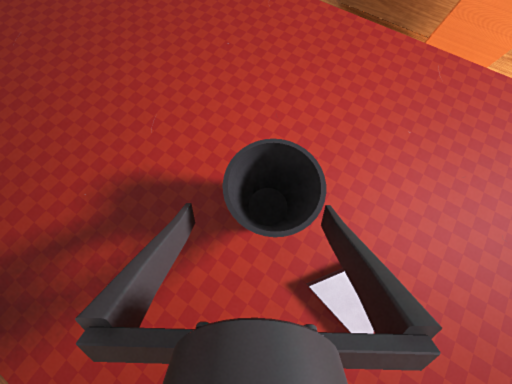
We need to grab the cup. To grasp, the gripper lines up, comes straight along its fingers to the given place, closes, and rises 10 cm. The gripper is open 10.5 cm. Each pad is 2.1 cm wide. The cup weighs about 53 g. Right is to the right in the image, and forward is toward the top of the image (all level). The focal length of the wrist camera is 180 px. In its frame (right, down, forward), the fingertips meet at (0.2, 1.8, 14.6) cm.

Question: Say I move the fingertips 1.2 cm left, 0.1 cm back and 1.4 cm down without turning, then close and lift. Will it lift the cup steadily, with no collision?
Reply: No

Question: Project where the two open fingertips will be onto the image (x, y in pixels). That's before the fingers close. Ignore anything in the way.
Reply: (185, 217) and (303, 219)

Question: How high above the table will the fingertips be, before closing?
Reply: 3.8 cm

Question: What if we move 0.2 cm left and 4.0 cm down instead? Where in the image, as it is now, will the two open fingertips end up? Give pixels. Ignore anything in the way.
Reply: (205, 219) and (307, 221)

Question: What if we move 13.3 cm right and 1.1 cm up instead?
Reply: (364, 211) and (507, 213)

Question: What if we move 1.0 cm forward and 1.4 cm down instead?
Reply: (199, 205) and (316, 207)

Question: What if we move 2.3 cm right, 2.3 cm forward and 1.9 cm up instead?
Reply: (218, 179) and (359, 181)
